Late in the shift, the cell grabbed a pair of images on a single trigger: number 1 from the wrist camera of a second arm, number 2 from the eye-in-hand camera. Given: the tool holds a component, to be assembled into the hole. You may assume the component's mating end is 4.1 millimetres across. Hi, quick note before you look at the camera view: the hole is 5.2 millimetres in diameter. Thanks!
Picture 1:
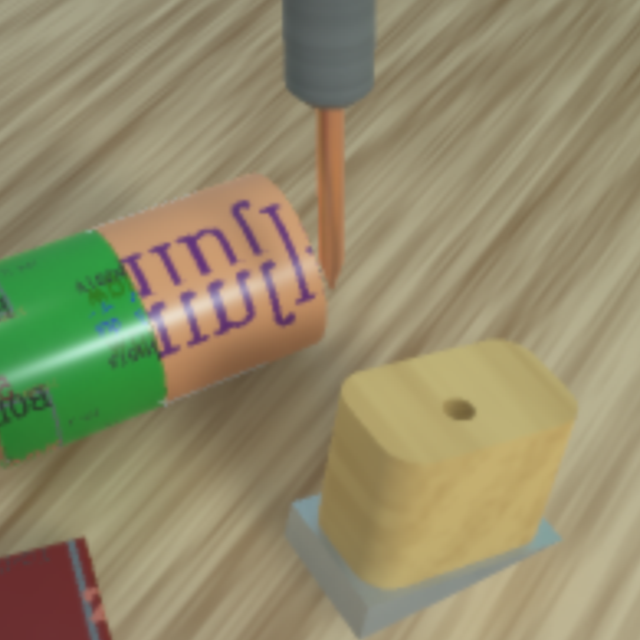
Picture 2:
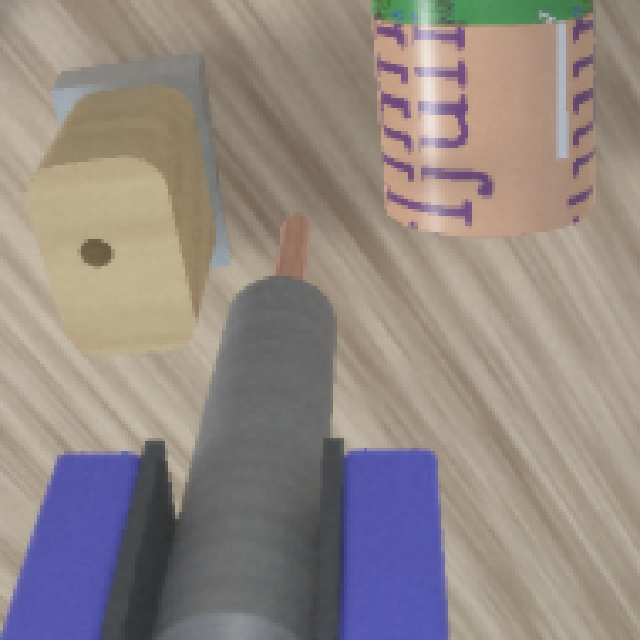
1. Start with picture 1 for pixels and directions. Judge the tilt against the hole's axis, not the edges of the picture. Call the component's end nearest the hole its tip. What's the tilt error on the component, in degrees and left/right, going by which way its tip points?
8° right

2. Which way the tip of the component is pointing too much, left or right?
It points too much to the right.

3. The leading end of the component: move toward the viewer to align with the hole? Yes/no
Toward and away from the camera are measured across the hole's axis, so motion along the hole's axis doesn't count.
Yes

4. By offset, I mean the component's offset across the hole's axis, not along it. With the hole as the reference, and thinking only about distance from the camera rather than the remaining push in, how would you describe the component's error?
Further from the camera than the target

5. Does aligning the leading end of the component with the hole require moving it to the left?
No

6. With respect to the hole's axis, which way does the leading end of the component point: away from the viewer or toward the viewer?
Away

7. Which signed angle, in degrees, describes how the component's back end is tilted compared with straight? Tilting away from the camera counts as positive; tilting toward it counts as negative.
-4°

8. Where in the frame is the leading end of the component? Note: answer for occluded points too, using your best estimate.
(331, 289)

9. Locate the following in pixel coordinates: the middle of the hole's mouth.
(459, 409)

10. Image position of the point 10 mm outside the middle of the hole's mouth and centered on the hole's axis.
(472, 357)

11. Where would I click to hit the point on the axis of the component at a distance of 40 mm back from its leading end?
(329, 63)

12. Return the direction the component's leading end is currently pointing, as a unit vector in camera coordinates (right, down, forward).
[-0.04, 0.68, 0.73]

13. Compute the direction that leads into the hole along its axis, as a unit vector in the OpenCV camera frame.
[-0.19, 0.71, 0.68]

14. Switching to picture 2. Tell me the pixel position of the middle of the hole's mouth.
(96, 253)

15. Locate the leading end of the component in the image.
(299, 213)

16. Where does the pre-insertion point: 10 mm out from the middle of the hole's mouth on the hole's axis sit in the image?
(82, 289)

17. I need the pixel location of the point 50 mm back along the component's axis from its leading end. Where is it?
(273, 381)

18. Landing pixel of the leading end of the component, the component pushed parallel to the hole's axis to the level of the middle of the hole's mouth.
(299, 208)

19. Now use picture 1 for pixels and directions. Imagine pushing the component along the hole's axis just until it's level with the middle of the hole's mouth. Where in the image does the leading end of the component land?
(330, 295)

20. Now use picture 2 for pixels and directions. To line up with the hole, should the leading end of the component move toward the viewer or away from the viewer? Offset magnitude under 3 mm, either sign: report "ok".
Away

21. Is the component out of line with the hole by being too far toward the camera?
Yes
